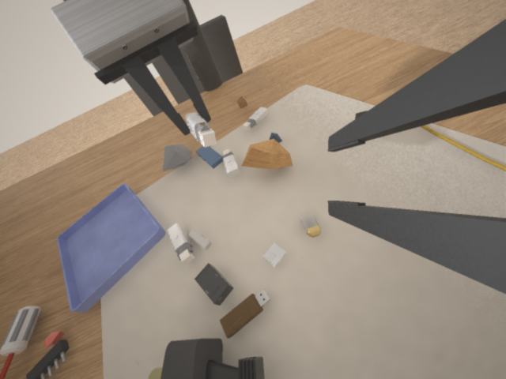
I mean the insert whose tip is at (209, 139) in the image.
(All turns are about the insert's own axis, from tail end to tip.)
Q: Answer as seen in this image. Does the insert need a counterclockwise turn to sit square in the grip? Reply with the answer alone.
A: yes
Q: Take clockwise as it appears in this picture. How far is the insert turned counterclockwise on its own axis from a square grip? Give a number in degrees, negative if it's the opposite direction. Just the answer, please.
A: -18.1
